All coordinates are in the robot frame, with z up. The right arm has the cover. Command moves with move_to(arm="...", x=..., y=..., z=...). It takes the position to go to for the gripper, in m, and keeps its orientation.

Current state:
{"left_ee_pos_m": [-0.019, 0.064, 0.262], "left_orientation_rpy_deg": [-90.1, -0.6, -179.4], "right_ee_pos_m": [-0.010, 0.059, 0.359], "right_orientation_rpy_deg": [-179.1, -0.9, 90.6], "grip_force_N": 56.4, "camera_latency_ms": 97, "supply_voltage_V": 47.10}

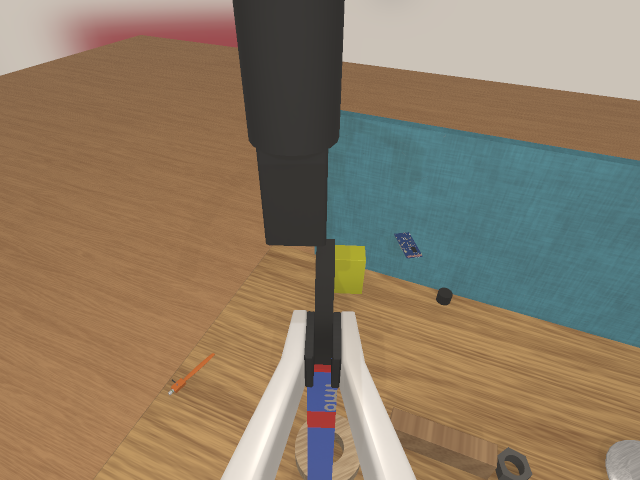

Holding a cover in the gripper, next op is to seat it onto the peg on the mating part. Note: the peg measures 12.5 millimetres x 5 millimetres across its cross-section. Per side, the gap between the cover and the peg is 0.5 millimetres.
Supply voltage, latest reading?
47.10 V
